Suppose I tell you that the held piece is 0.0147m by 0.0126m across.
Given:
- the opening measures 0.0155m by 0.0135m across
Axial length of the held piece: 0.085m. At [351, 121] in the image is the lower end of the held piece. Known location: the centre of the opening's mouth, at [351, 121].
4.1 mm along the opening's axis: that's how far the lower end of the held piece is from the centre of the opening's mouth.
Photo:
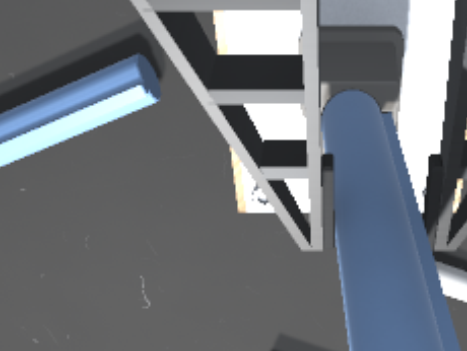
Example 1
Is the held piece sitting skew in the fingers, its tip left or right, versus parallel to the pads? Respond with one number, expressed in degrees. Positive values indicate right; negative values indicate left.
-4
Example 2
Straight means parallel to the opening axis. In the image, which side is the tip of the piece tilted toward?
Left
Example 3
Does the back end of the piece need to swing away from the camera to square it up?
Yes
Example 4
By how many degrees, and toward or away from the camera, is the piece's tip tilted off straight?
3 degrees, away from the camera.
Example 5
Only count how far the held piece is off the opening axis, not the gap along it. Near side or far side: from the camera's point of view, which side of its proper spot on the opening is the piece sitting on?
Near side
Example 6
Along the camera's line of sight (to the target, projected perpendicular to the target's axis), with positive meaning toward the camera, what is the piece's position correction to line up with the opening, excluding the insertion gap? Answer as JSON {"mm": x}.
{"mm": -1.9}
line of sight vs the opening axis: 25°
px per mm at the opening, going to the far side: 4.7
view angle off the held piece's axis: 23°
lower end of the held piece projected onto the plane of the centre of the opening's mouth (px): [351, 112]
